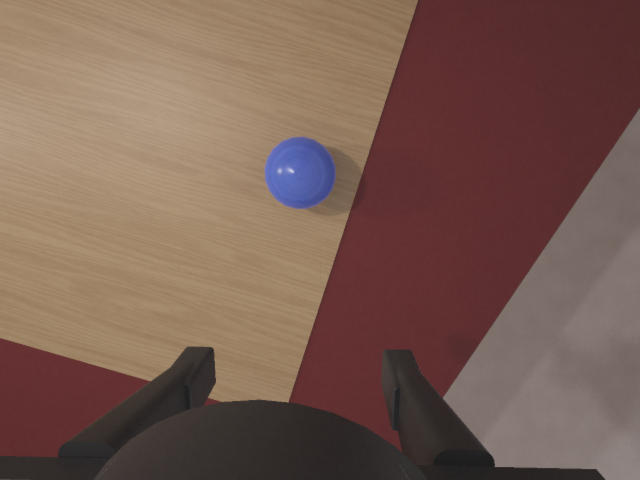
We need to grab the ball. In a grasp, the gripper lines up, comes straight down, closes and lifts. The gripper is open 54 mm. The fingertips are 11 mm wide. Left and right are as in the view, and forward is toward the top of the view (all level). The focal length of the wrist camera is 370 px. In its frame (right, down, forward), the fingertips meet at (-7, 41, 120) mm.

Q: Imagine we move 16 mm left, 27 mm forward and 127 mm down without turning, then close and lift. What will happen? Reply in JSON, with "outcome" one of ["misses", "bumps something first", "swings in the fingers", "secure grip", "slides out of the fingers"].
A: {"outcome": "misses"}

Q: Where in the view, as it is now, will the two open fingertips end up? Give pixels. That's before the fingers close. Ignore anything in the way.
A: (248, 224) and (331, 224)

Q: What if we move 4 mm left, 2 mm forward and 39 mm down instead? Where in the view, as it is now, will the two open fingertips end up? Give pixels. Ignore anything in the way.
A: (233, 314) and (360, 316)

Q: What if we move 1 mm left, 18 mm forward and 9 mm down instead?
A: (216, 302) and (375, 304)
